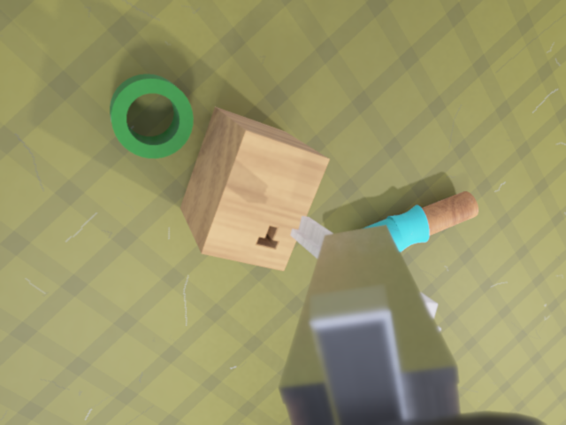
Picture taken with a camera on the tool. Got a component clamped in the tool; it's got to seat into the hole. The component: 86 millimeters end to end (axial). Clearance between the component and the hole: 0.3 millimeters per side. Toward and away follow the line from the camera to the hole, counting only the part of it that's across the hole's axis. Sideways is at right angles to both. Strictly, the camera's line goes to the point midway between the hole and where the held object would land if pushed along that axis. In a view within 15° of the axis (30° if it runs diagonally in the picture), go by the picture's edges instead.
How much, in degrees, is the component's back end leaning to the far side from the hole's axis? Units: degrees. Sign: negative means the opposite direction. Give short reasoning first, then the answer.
Tip at (302, 226)
10 mm back along its center line: (311, 233)
If it were straight, that would be at (313, 237)
The difference has a component of 3.7 px to the near side
At about 2.31 px/mm, that's 3.7 / 2.31 = 1.6 mm
Its back end leans asin(1.6 / 10) = 9° that way, so its tip points to the far side
=> -9
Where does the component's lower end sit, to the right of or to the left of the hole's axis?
Right
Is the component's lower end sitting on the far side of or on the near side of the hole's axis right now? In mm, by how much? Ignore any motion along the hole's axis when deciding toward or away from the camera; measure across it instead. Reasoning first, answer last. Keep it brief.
Tip at (302, 226), hole at (269, 236)
Gap along the axis ≈ 11.6 mm
Pushed straight in, it lands at (291, 215)
Its miss has a component of 1.1 px to the near side
Scale that way ≈ 2.16 px/mm
Offset = 1.1 / 2.16 = 0.5 mm
=> Near side, 0.5 mm
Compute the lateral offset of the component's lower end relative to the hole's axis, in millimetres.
12.2 mm
